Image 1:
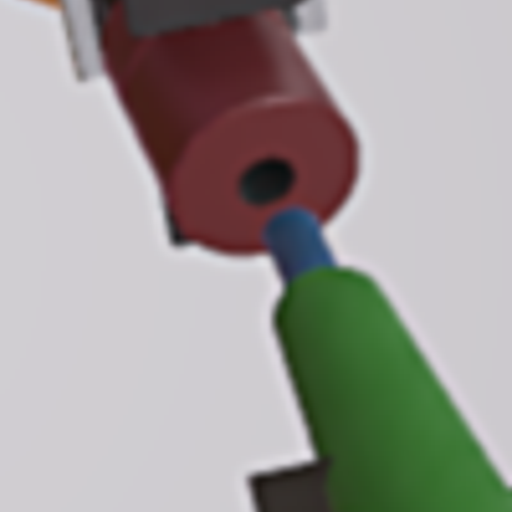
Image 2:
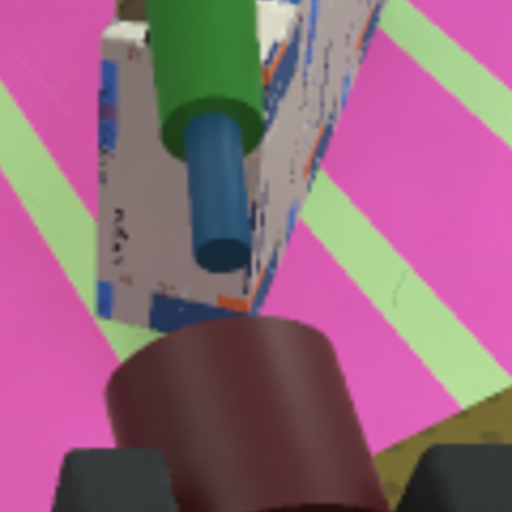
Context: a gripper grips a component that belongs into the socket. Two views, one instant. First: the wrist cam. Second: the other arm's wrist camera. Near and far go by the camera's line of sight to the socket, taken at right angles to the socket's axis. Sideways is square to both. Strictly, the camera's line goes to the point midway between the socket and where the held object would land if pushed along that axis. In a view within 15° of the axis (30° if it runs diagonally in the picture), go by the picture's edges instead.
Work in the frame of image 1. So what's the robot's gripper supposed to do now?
Tilt the component's rear end 13° farther from the camera, pivoting on its tip. Move the component 4.3 mm farther from the camera. Then guide it straight in.
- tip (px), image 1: (290, 232)
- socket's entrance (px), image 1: (266, 182)
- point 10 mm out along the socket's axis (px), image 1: (301, 245)
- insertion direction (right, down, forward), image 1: [-0.10, -0.60, 0.80]
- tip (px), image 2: (223, 255)
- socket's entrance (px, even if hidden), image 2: (217, 375)
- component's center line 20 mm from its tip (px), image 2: (208, 97)
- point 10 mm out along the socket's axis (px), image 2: (187, 274)
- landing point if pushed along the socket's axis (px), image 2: (262, 381)
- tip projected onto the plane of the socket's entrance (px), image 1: (246, 152)
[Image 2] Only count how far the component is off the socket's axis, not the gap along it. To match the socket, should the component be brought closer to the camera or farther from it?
Closer
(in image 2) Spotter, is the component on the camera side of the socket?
No
